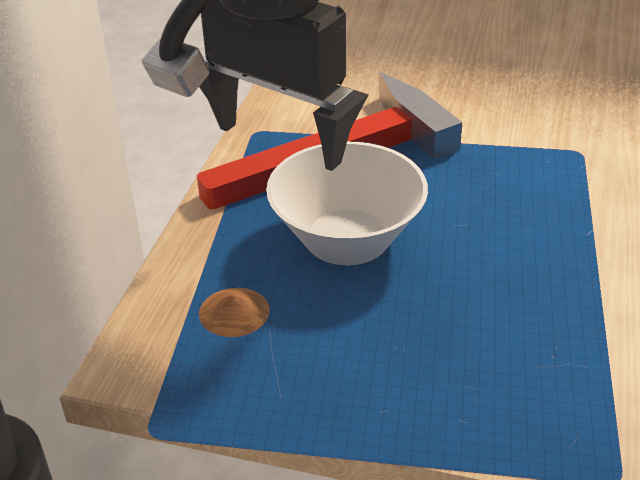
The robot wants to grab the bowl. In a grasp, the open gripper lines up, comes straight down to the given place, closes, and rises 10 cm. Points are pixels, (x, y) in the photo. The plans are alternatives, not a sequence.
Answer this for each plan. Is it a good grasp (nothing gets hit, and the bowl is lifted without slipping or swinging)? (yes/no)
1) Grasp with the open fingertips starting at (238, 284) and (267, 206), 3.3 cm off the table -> no
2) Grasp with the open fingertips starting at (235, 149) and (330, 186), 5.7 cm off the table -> no
